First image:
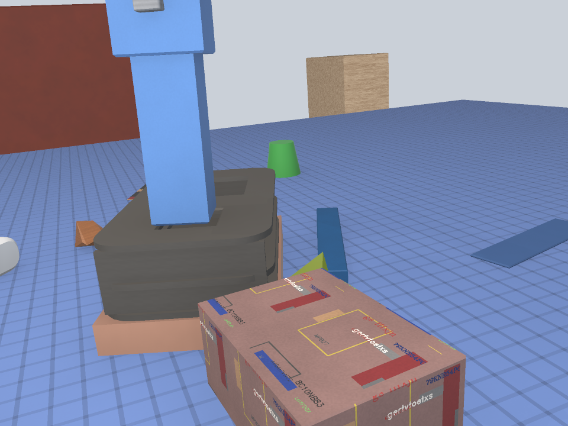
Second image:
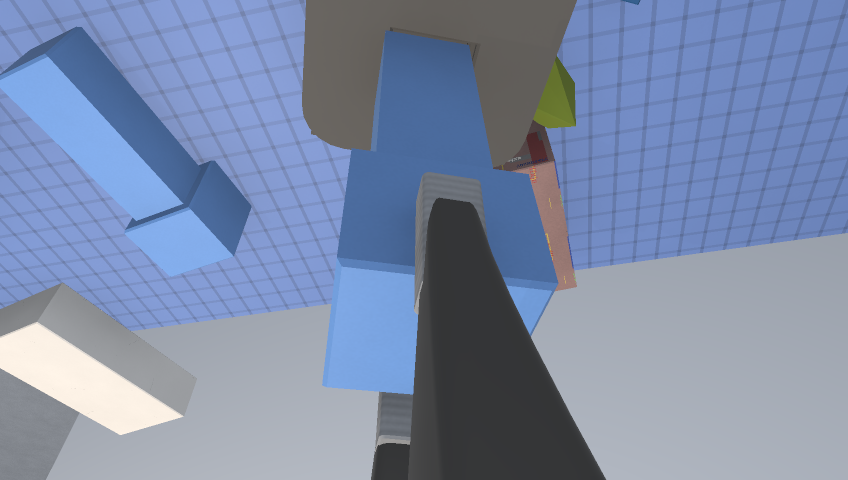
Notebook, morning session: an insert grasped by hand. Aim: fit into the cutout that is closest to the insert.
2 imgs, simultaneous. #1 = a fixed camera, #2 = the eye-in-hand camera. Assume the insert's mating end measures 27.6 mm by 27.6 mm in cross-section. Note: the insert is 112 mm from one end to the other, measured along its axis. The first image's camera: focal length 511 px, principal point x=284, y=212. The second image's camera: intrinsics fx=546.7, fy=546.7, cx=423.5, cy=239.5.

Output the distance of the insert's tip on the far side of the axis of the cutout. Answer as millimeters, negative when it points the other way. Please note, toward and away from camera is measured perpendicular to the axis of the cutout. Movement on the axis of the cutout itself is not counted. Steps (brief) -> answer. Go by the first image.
The first image: tip at x=185, y=217, cutout at x=191, y=218
The second image: tip at x=419, y=75, cutout at x=427, y=77
Let g be the gap along the axis, d the offset away from the first image's camera, and s the offset to the right in the first image
s ≈ -2.5 mm
In the first image it looks 0.8 mm out along the axis: 0.96 g + 0.29 d = 0.8
In the second image it looks -0.8 mm out along the axis: 0.45 g - 0.89 d - 0.01 s = -0.8
Solving: g = 0.5 mm, d = 1.2 mm
Final answer: 1.2

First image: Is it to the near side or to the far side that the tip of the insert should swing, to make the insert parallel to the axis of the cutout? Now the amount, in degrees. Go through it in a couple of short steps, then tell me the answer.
If it were straight, the insert would be seen about 73° from end-on
It's seen about 74° from end-on
Its tail end leans 74 - 73 = 1° to the far side, so its tip points to the near side
Final answer: Far side, 1 degree

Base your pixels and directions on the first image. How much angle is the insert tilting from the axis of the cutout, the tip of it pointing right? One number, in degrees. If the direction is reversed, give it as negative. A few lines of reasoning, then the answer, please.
Tip at x=185, y=217
50 mm back along its center line: x=175, y=116
If it were straight, that would be at x=172, y=116
The difference has a component of 2.2 px right
At about 2.15 px/mm, that's 2.2 / 2.15 = 1.0 mm
Its tail end leans asin(1.0 / 50) = 1° that way, so its tip points left
Final answer: -1
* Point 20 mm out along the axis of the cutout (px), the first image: x=186, y=179
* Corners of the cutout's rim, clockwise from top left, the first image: x=169, y=211, x=222, y=208, x=215, y=225, x=156, y=229
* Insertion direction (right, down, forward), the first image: [0.07, 0.95, 0.30]
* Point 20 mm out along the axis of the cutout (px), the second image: x=427, y=107
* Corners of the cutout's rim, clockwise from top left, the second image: x=392, y=30, x=477, y=46, x=457, y=119, x=381, y=106
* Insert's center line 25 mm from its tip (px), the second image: x=421, y=112
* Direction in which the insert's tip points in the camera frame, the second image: [-0.02, -0.68, 0.73]
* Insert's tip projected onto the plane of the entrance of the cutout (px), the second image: x=419, y=74
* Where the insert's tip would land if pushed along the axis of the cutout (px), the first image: x=185, y=218
